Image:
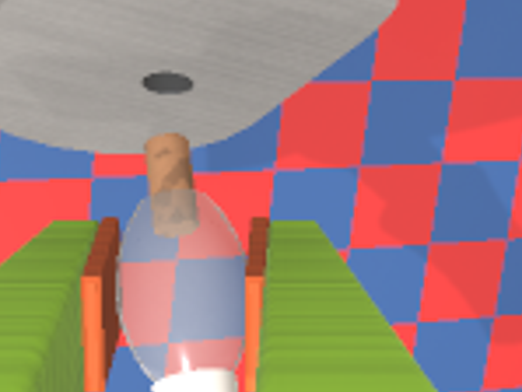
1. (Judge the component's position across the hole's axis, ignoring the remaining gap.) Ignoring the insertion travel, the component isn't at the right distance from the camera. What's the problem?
It's too far from the camera.
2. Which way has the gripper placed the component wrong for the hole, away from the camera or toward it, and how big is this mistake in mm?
Away from the camera, 2.2 mm.
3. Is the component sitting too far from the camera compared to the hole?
Yes
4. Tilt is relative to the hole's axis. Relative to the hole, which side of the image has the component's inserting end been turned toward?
Left
